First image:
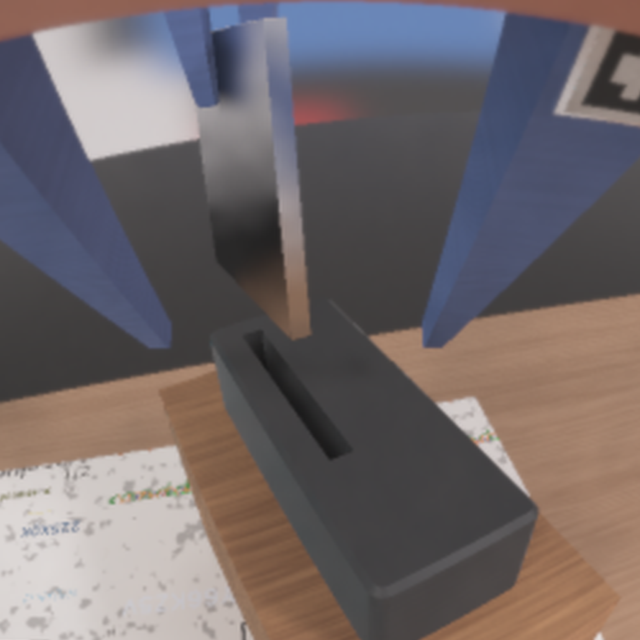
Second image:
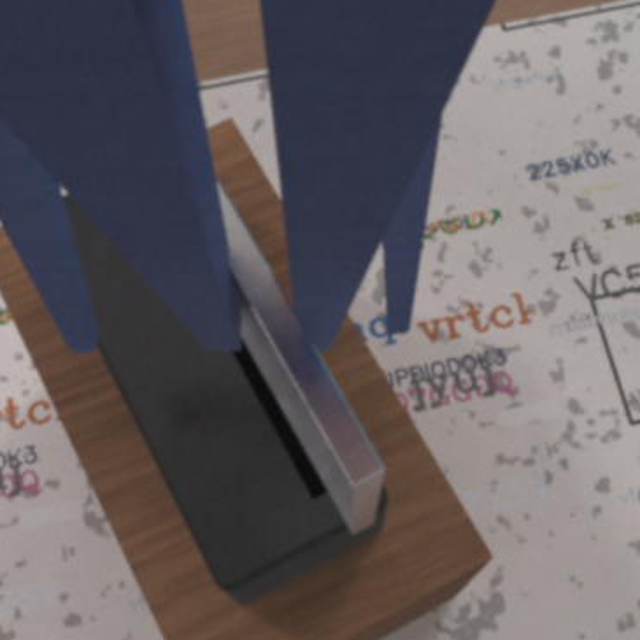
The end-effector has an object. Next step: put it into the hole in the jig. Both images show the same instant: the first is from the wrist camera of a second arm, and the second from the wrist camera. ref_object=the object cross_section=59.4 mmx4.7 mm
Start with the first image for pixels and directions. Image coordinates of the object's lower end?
(256, 293)

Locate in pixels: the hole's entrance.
(290, 385)

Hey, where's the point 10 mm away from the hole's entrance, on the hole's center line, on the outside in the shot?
(286, 355)

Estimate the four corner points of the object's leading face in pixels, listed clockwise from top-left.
(216, 262), (230, 258), (310, 335), (292, 341)

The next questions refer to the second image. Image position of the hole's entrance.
(262, 379)

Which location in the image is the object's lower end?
(291, 402)

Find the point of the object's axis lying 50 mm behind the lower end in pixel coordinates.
(270, 328)

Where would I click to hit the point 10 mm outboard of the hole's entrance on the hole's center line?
(258, 364)

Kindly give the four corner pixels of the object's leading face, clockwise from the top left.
(214, 288), (234, 278), (373, 523), (353, 535)

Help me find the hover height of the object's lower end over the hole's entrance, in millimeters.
22 mm

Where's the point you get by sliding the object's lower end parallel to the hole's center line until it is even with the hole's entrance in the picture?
(297, 431)

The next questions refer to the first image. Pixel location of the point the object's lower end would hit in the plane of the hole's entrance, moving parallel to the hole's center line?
(266, 358)

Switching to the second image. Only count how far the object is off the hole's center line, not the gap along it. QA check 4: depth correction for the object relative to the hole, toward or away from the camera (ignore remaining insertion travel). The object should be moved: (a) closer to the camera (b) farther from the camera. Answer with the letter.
b

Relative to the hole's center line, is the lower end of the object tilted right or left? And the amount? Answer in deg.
right, 1°

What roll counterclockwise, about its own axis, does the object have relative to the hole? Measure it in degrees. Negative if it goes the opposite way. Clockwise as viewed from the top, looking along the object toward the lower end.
1

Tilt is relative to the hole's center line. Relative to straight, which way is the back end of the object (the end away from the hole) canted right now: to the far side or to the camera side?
Camera side

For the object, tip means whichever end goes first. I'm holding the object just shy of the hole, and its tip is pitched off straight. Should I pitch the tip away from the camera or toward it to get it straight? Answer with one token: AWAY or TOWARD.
TOWARD

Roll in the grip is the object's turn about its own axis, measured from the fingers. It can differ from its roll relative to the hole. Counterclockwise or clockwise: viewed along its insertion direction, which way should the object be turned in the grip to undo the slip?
It should be turned clockwise in the grip.

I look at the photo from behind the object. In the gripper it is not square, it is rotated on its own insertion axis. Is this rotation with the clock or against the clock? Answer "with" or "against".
against

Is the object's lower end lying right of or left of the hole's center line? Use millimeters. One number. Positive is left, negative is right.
-5
